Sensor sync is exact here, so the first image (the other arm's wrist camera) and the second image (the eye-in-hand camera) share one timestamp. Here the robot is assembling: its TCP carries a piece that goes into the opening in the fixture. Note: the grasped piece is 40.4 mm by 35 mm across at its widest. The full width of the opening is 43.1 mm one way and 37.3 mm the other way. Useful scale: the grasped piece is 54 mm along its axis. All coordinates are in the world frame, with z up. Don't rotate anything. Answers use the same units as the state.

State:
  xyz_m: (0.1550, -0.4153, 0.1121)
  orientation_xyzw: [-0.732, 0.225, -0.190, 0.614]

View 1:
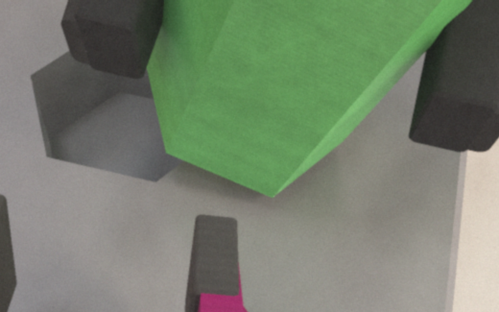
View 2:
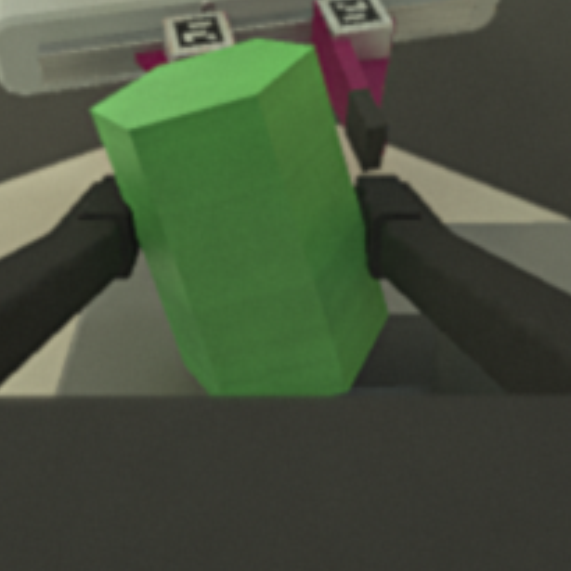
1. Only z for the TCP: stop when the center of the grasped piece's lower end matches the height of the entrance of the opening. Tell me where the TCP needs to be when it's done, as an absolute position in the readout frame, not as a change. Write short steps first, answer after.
Now at (0.1550, -0.4153, 0.1121)
Move by (0.0000, 0.0000, -0.0079)
x: 0.1550 + 0.0000 = 0.1550
y: -0.4153 + 0.0000 = -0.4153
z: 0.1121 - 0.0079 = 0.1042
So: (0.1550, -0.4153, 0.1042)
